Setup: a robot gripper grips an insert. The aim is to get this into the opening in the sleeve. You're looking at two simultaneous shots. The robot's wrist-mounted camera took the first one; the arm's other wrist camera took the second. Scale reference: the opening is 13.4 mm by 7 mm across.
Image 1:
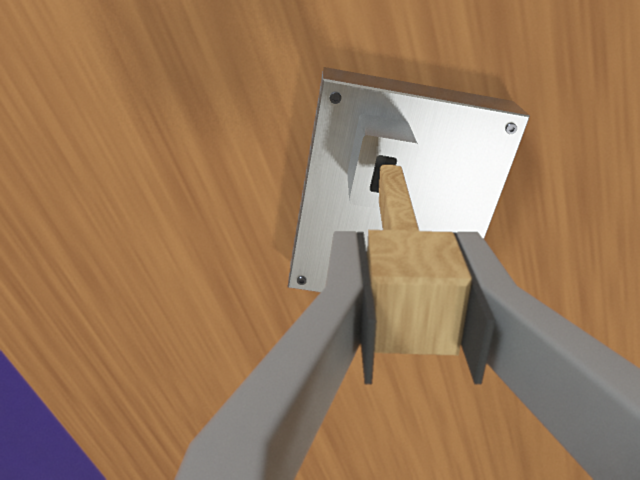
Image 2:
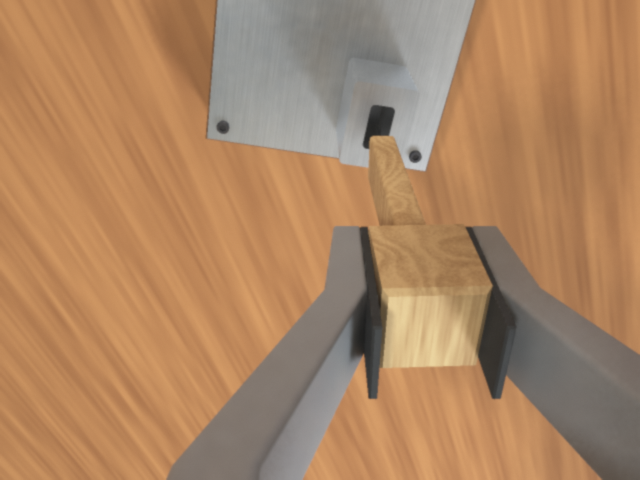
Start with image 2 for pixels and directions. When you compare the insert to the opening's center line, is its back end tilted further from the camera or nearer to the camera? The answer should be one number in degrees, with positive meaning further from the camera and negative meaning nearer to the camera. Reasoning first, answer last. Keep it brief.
Tip at (381, 158)
50 mm back along its center line: (414, 270)
If it were straight, that would be at (408, 265)
The difference has a component of 6.5 px further from the camera
At about 4.16 px/mm, that's 6.5 / 4.16 = 1.6 mm
Its back end leans asin(1.6 / 50) = 2° that way, so its tip points nearer to the camera
So: +2
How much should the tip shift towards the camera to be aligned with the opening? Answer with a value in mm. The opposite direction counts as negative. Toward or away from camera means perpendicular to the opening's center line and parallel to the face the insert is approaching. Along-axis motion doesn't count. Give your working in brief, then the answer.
Image 2: tip at (381, 158), opening at (378, 128)
Image 1: tip at (390, 185), opening at (383, 174)
Let g be the gap along the axis, d the offset away from image 2's camera, and s the offset to the right in image 2
s ≈ -1.5 mm
In image 2 it looks 7.8 mm out along the axis: 0.38 g + 0.92 d + 0.01 s = 7.8
In image 1 it looks 3.6 mm out along the axis: 0.4 g - 0.92 d + 0.03 s = 3.6
Solving: g = 14.7 mm, d = 2.4 mm
So: +2.4
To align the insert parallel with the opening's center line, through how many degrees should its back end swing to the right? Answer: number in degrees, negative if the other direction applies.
-1
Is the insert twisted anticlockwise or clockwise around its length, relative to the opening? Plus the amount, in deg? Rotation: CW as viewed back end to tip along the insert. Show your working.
Across its tip, its midline runs from (368, 158) to (393, 158)
Matched to the opening, that would run from (369, 156) to (393, 160)
So it's rolled about 10° anticlockwise
So: 10° anticlockwise
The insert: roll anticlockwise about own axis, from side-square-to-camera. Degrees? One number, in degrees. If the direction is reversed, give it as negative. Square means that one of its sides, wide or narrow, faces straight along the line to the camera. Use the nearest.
-18
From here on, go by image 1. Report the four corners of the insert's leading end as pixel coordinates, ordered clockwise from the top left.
(380, 165), (402, 165), (399, 204), (378, 204)
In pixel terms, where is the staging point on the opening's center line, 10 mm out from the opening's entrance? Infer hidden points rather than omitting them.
(385, 187)
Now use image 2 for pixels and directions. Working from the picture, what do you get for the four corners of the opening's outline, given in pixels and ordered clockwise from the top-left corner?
(371, 104), (396, 107), (385, 151), (361, 148)
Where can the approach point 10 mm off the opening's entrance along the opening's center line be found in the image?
(382, 142)
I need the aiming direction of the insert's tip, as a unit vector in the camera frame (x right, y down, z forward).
[-0.04, -0.55, 0.84]
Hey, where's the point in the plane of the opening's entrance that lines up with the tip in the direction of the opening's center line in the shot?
(375, 137)
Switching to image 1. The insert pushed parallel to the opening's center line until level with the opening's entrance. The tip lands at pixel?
(385, 167)
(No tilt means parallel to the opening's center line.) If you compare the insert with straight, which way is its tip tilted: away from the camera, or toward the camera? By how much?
Away from the camera, 2 degrees
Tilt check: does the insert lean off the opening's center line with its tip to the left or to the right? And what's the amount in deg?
1° right
